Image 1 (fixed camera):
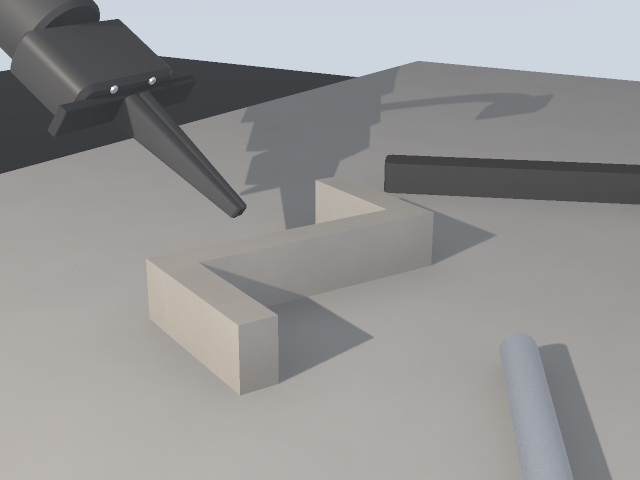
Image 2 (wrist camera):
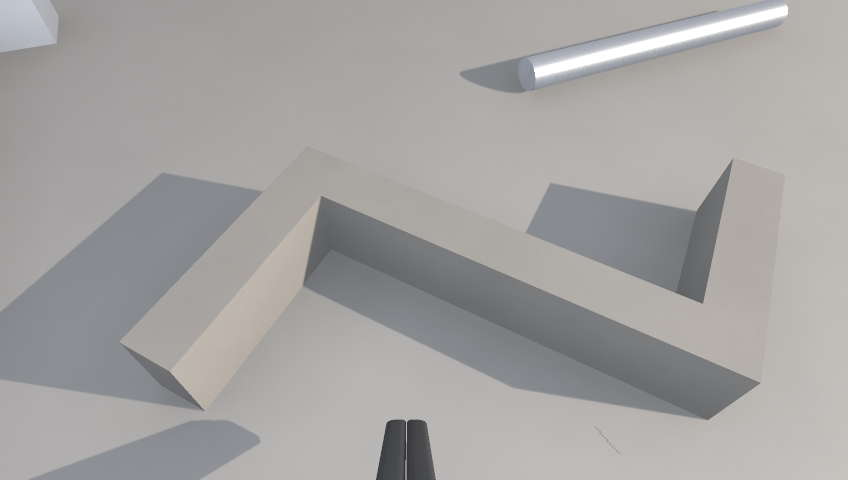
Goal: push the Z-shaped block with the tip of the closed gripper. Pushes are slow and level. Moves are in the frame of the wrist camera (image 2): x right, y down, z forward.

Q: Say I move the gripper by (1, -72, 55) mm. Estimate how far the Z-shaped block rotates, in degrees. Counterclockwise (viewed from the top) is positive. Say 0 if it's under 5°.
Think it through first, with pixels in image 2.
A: The push goes from (406, 429) to (413, 179).
In image 2, it goes mostly up.
The center of mass is at (493, 273). Projected to the push's height, it's at (497, 256).
The push's line passes left of the center of mass.
Pushing up, left of the center of mass, turns it clockwise.
Answer: -16

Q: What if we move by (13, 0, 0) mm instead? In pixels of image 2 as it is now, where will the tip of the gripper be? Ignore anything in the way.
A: (454, 429)

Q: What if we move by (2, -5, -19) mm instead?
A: (410, 437)
